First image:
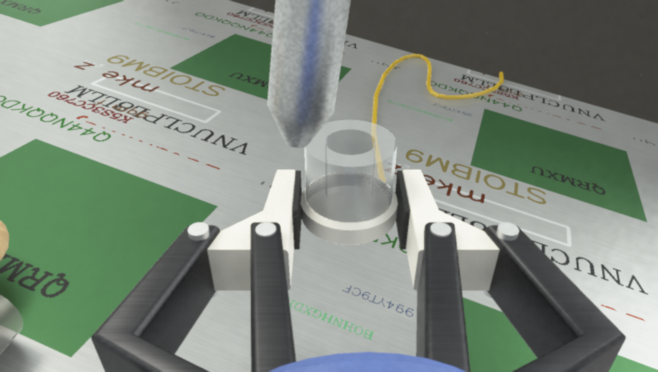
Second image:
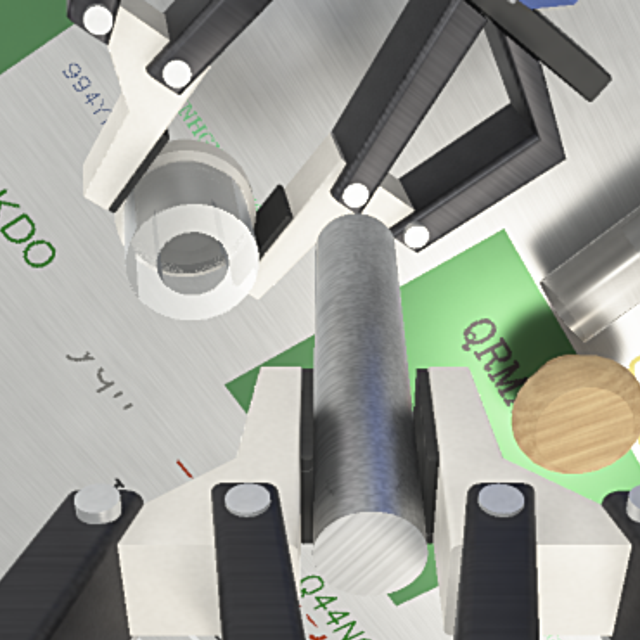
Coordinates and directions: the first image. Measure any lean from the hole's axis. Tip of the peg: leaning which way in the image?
Left
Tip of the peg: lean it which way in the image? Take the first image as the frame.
Right
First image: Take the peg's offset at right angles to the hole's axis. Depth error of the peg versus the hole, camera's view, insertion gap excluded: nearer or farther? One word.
nearer
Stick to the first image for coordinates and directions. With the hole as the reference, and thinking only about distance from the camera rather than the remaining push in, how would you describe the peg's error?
Closer to the camera than the target
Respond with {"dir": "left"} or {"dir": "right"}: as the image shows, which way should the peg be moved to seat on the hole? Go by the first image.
{"dir": "right"}
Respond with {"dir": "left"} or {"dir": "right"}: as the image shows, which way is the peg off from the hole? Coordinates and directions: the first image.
{"dir": "left"}
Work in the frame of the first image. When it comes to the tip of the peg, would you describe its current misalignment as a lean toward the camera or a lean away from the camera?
Toward
